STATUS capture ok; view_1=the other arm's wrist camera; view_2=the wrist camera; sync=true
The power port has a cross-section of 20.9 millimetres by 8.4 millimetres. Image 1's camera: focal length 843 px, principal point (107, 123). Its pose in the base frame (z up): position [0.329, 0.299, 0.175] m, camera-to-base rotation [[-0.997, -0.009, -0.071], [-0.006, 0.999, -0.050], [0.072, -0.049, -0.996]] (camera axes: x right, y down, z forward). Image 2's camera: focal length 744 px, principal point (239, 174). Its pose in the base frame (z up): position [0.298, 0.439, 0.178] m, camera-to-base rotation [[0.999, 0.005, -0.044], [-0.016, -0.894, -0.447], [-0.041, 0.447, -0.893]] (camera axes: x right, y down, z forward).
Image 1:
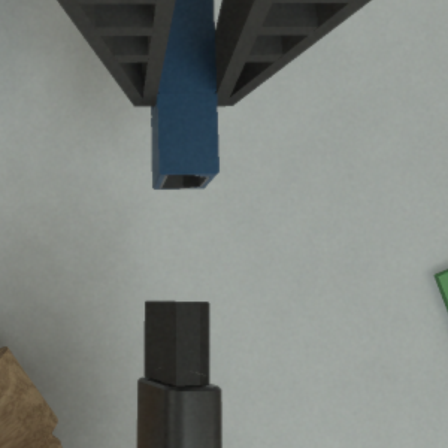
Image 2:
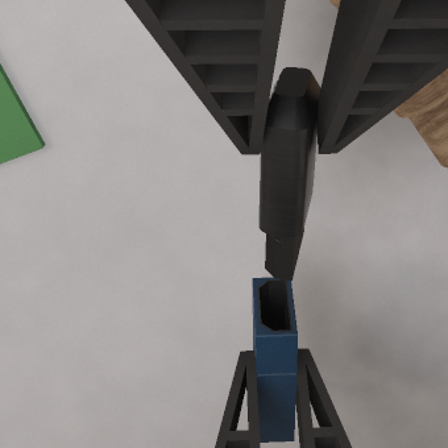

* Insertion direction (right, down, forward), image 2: [0.02, 0.81, 0.58]
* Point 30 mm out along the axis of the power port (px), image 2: (274, 228)
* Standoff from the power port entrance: 25.2 mm
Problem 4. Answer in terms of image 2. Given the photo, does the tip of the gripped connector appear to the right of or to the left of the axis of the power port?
Right
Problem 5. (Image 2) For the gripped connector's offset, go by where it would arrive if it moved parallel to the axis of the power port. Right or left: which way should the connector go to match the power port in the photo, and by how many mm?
Left, 2.7 mm
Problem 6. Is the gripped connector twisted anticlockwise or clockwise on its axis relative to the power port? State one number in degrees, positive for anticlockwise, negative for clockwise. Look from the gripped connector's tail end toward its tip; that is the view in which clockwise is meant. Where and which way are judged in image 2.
-15
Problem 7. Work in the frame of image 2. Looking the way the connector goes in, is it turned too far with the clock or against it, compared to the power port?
With it
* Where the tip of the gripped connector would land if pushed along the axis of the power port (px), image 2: (282, 318)
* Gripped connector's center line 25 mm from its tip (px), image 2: (288, 181)
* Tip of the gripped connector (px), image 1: (178, 301)
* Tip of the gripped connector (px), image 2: (284, 254)
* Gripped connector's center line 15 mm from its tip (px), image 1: (177, 378)
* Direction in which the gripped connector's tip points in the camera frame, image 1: [0.02, -0.98, 0.21]
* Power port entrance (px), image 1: (183, 182)
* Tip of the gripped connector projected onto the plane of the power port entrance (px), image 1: (175, 178)
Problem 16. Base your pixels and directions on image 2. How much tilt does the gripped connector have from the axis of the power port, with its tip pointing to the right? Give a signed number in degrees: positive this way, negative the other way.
-2
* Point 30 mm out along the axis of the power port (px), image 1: (187, 324)
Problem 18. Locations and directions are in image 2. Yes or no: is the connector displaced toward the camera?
Yes
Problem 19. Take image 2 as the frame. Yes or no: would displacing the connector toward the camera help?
No
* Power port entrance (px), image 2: (274, 304)
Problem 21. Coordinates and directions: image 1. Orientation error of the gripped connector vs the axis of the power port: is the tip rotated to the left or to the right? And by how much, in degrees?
2 degrees right
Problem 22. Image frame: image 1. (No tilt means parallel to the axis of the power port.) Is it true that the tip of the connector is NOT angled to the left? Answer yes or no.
yes
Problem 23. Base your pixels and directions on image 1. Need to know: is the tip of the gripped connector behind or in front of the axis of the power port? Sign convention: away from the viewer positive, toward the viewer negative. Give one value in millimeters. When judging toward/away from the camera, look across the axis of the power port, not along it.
-5.8
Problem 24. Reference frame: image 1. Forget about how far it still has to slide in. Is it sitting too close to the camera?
Yes
